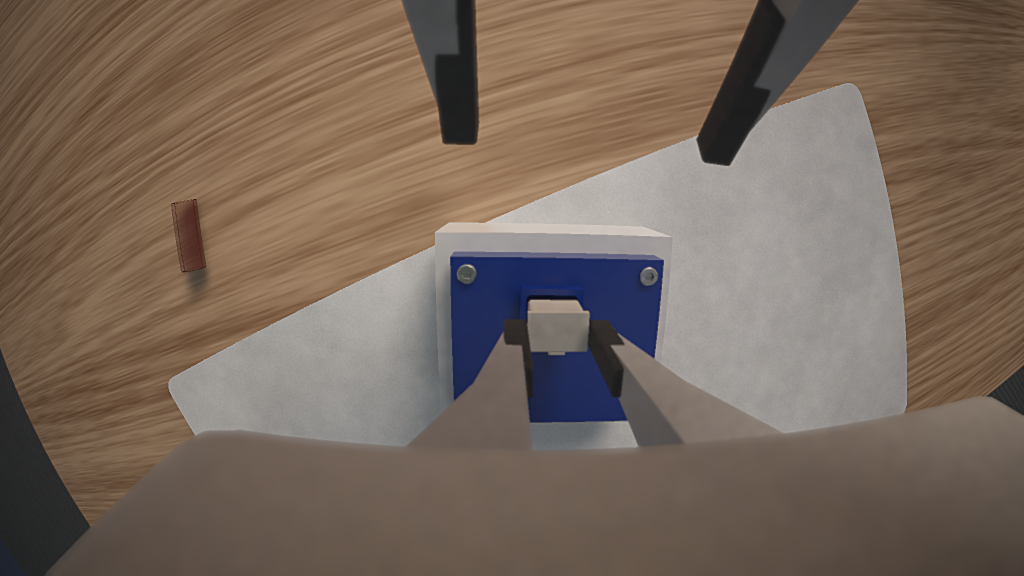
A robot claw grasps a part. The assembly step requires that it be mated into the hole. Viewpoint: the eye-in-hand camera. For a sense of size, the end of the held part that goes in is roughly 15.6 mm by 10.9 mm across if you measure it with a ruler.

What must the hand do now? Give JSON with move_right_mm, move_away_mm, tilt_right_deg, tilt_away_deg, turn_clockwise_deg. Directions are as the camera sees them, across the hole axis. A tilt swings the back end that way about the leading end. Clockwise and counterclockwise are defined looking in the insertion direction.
{"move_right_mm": 0.0, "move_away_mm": 0.0, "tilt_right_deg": 0, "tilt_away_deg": 0, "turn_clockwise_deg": 0}
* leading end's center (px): (553, 317)
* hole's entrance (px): (551, 312)
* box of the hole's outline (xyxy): [525, 294, 577, 330]
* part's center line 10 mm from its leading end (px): (556, 326)
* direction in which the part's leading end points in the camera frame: [-0.01, -0.24, 0.97]
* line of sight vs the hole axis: 17 degrees
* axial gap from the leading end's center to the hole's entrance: 4.7 mm
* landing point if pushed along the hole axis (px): (551, 312)
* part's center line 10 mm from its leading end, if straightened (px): (556, 326)
